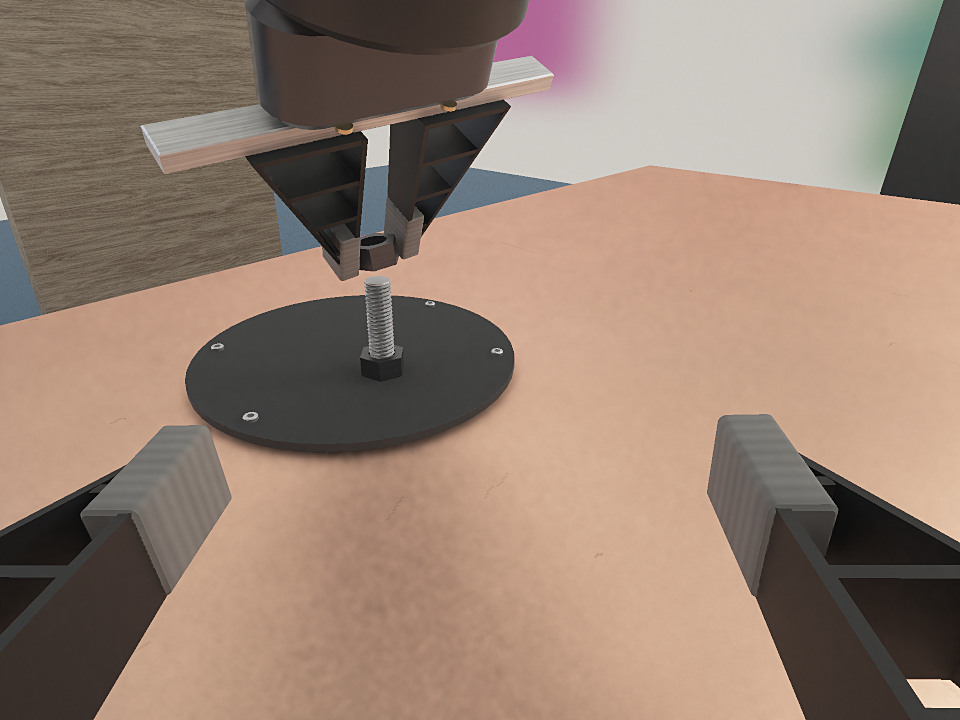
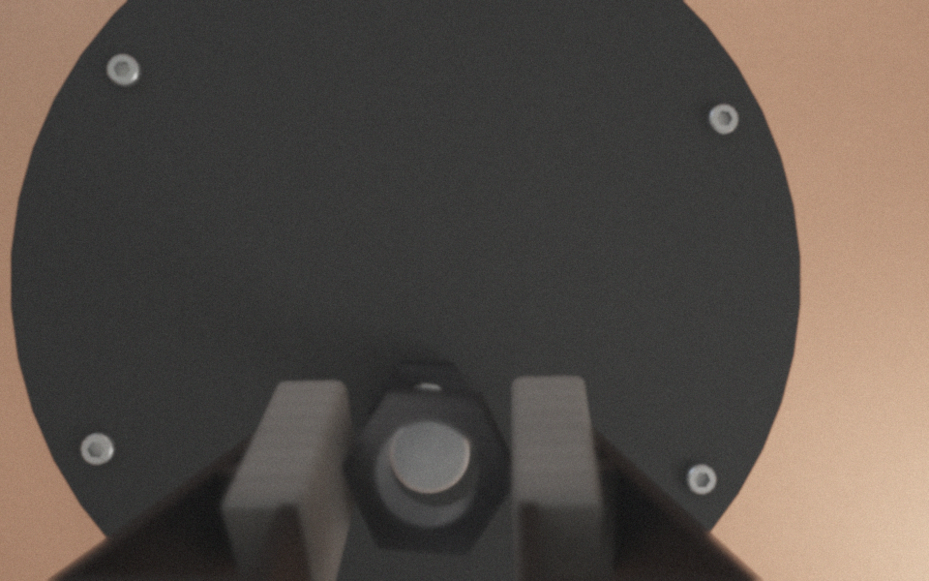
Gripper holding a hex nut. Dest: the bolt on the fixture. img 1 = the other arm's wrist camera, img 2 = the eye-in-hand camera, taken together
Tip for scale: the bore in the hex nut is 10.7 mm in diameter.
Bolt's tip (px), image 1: (377, 279)
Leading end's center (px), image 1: (376, 262)
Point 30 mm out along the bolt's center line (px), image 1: (372, 198)
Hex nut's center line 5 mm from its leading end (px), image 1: (374, 249)
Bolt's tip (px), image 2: (429, 453)
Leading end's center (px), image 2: (436, 459)
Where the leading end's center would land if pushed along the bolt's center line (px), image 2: (434, 448)
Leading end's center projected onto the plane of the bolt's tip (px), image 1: (378, 279)
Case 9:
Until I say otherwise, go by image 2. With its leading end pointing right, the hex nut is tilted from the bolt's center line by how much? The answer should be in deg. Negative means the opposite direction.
8.2
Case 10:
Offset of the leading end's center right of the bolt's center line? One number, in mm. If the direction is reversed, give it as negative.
0.6
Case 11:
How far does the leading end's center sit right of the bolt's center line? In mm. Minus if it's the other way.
0.6
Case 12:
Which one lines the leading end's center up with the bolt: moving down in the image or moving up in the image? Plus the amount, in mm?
0.6 mm down
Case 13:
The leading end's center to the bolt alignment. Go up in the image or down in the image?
Down
